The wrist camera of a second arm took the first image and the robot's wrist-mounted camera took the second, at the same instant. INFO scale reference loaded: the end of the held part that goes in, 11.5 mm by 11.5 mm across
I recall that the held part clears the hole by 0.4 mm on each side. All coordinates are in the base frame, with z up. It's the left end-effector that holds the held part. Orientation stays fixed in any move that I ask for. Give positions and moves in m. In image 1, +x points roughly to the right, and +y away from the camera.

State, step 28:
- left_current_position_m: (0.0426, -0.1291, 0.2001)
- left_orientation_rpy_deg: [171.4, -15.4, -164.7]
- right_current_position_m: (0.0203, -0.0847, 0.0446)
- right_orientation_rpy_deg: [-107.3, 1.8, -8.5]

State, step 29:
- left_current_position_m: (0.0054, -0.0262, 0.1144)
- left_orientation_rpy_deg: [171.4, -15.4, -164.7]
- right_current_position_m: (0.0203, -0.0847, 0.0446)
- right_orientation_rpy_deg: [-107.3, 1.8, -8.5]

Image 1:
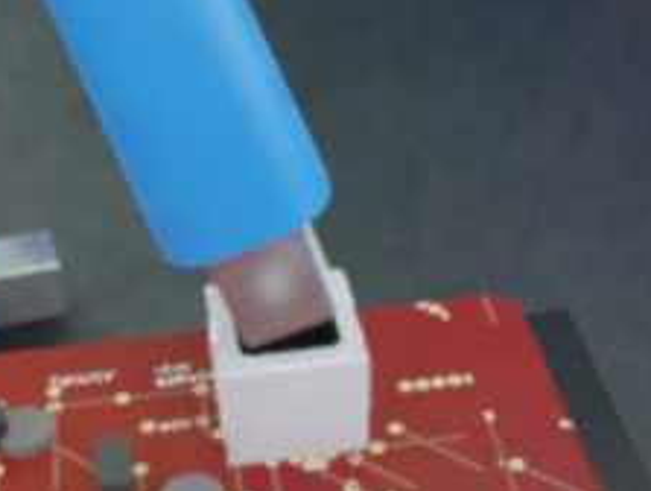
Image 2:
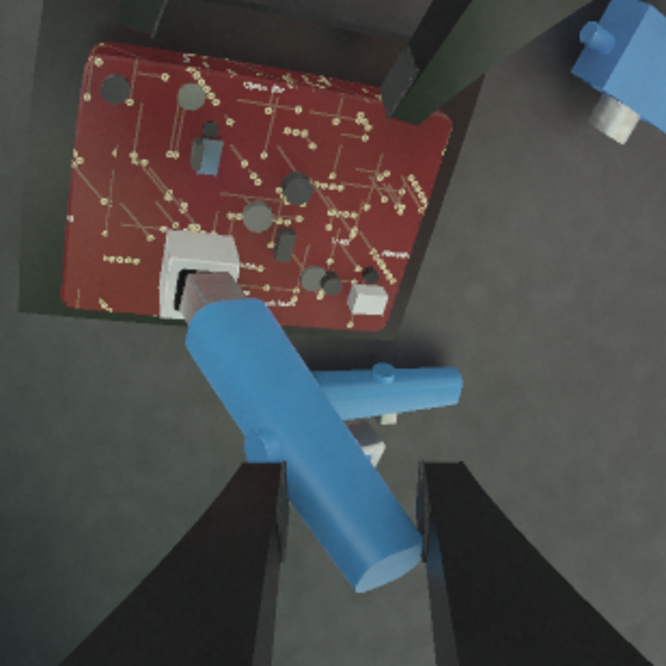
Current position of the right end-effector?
(0.0203, -0.0847, 0.0446)
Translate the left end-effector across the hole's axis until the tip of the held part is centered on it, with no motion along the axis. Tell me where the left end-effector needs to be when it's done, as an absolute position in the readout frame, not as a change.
(0.0054, -0.0228, 0.1144)
